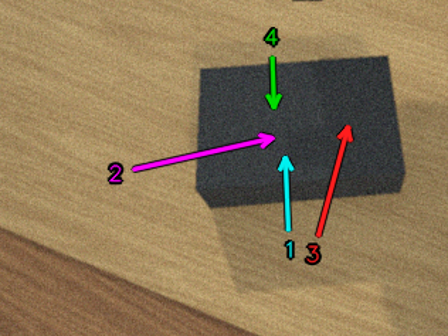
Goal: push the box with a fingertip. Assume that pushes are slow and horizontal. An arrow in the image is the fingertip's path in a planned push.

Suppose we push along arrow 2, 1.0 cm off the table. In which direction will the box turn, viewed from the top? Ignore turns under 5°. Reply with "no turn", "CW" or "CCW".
no turn
